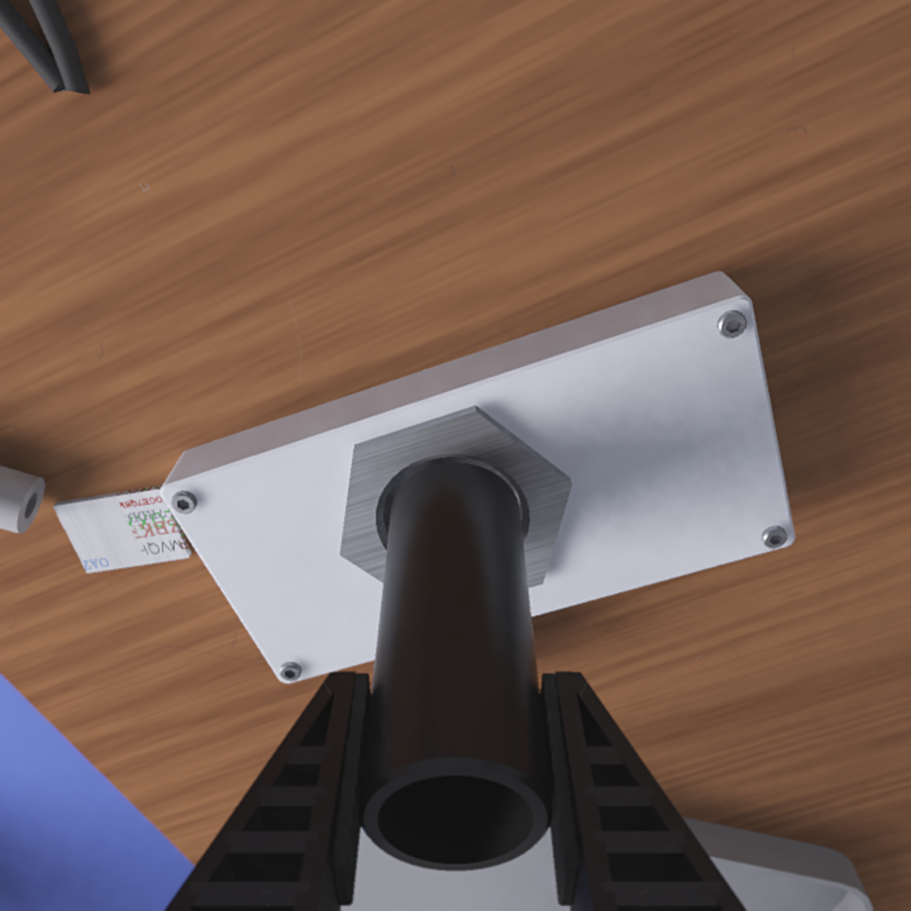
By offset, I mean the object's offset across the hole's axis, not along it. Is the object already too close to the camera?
Yes

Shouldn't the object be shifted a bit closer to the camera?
No

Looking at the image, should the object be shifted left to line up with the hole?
Yes

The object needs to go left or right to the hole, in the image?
Left

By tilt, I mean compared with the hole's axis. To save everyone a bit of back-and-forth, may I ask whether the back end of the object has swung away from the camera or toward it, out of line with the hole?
Away

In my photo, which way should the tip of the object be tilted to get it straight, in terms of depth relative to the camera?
Away from the camera
